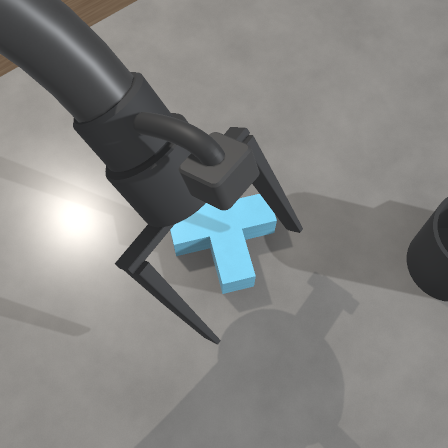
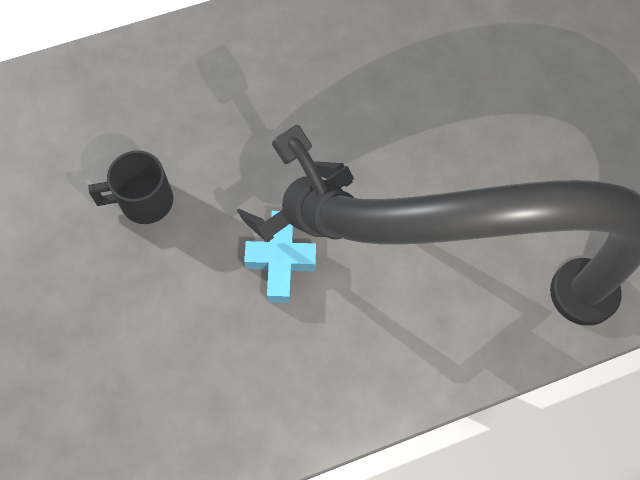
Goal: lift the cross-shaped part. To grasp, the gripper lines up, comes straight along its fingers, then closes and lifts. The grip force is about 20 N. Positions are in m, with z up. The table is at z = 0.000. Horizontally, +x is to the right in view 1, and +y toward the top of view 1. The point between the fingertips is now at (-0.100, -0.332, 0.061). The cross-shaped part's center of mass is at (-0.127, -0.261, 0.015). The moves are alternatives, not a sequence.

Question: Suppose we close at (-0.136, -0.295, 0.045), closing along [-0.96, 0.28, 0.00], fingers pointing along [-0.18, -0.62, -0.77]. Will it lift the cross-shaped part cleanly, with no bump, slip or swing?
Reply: No.

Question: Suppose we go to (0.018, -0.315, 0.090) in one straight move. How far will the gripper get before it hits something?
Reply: All the way

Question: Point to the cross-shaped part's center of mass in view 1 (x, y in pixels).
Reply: (221, 224)

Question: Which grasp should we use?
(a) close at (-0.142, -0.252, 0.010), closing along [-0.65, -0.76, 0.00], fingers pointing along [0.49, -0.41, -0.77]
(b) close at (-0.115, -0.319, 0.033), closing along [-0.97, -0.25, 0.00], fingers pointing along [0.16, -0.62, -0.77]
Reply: (a)

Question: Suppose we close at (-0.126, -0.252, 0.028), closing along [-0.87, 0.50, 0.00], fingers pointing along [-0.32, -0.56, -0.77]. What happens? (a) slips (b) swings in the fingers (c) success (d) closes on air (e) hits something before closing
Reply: a

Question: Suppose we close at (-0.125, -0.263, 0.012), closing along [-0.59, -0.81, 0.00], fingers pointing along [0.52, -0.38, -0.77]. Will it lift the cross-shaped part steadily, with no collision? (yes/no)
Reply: yes

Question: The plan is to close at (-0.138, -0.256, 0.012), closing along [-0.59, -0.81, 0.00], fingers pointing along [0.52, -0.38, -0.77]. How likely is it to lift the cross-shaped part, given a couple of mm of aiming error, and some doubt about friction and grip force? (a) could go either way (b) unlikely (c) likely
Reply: c

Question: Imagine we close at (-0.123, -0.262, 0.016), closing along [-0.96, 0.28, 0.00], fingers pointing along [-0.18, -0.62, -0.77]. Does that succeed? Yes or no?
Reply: Yes

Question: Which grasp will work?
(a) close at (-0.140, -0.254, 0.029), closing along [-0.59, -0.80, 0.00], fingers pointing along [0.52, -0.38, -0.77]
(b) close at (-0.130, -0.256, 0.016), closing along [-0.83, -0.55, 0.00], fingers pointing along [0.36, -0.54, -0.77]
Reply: (b)

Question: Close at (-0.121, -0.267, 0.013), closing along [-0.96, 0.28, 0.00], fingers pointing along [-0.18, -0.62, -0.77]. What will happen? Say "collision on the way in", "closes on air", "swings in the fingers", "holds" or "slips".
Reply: holds

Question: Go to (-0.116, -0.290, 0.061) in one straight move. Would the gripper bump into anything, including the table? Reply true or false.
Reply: false
